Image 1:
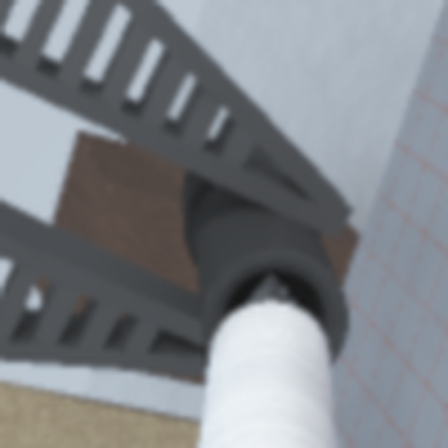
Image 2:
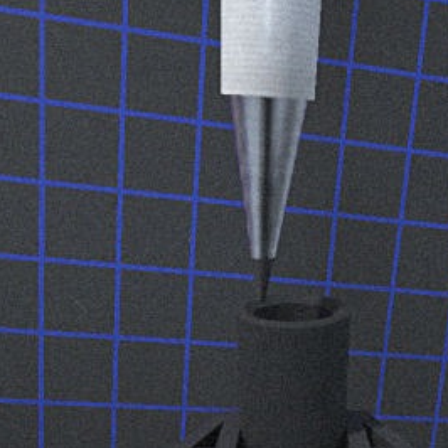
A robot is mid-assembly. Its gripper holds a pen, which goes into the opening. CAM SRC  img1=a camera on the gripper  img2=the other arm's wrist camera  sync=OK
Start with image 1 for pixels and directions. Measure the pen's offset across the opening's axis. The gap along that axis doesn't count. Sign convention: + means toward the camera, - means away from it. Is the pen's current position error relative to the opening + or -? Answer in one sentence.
The error is +.

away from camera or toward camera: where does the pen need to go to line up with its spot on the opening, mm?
away from camera, 5 mm

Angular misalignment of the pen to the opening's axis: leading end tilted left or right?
right

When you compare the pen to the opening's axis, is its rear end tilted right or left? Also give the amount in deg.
4° left
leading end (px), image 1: (270, 280)
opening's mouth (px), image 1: (275, 322)
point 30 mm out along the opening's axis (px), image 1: (299, 421)
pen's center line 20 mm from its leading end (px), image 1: (270, 343)
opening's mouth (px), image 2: (293, 306)
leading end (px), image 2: (261, 301)
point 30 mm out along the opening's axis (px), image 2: (293, 58)
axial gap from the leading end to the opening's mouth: 2 mm
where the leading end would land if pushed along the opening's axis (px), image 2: (261, 313)
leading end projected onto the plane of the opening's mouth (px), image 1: (269, 276)

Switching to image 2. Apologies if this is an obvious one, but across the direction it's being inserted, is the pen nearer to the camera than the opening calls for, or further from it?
nearer

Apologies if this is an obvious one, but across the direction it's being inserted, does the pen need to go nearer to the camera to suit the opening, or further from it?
further

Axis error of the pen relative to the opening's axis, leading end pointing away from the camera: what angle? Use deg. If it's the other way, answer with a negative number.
+3
